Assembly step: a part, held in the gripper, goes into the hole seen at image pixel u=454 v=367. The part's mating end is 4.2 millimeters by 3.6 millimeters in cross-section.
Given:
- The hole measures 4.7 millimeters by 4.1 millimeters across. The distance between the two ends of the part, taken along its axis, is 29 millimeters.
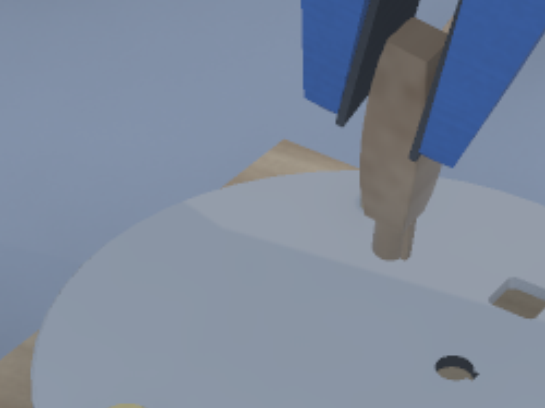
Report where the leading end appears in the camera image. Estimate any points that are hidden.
(388, 248)
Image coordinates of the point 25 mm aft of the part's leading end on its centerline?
(415, 69)
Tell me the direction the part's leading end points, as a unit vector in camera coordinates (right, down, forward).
[-0.14, 0.69, 0.71]
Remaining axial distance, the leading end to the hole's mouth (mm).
11.5 mm
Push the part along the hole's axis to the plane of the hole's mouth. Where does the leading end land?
(382, 335)
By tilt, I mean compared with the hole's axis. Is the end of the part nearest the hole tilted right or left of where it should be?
left
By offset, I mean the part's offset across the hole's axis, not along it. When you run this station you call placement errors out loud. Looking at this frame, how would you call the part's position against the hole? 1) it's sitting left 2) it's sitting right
1
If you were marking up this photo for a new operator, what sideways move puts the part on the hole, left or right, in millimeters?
Right, 7.8 mm
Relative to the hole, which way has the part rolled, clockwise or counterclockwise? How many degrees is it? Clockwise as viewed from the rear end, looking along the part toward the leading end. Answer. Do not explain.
clockwise, 1°
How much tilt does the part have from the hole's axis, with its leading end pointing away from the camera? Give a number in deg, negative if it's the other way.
11
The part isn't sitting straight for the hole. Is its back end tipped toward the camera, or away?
Toward
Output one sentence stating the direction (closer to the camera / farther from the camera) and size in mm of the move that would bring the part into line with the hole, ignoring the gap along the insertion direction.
Move it 4.4 mm closer to the camera.
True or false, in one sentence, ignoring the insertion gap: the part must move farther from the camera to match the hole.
False, it must not move farther from the camera.
